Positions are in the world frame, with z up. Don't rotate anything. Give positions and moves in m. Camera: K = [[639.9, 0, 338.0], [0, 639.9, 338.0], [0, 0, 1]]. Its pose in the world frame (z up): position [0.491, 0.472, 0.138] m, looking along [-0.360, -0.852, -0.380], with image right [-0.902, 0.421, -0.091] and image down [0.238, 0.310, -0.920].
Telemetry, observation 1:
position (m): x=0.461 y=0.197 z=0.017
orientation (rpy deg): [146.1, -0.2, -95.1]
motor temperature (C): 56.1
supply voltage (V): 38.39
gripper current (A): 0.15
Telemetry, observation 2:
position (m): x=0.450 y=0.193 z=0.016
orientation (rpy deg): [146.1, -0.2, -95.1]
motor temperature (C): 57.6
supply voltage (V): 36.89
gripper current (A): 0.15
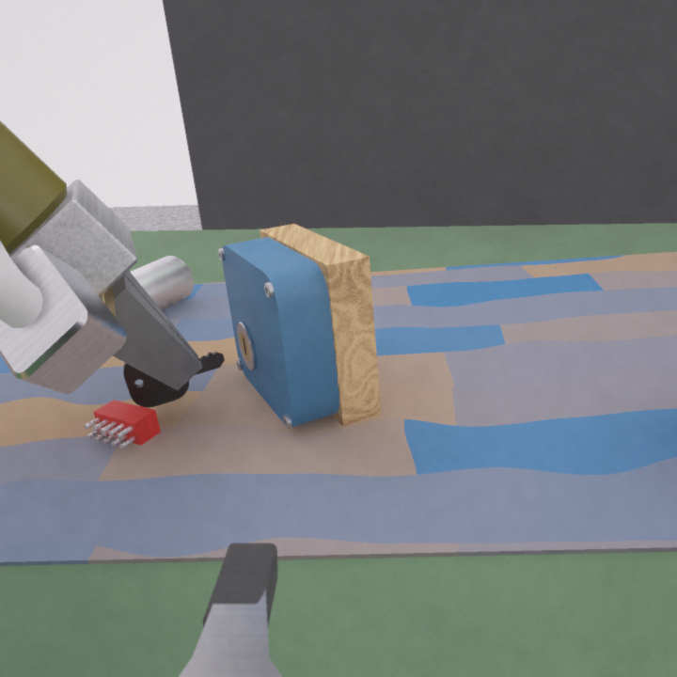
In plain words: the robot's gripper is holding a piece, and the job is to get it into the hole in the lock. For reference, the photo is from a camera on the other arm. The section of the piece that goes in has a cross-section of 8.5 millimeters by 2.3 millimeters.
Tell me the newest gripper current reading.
0.15 A
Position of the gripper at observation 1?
x=0.461 y=0.197 z=0.017
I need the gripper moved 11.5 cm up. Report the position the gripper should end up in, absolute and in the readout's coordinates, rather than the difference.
x=0.450 y=0.193 z=0.131
